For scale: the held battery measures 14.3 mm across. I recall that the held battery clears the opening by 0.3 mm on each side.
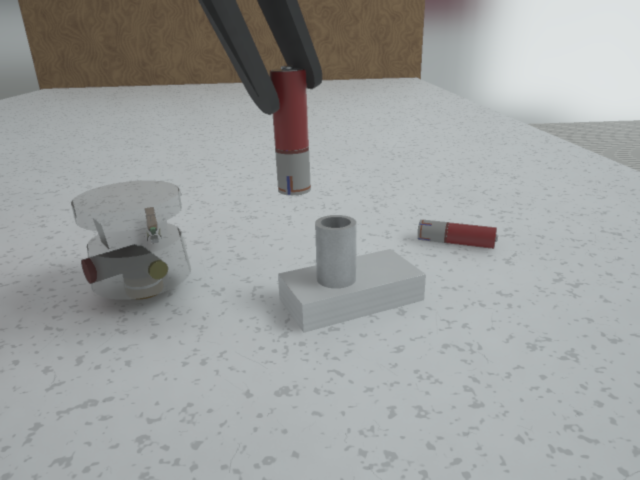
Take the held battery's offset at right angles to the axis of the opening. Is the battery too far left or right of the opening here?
left

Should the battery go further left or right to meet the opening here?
right

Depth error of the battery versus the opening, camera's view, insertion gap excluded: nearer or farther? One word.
nearer

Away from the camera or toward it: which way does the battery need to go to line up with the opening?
away

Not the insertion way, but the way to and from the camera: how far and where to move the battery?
22 mm farther from the camera
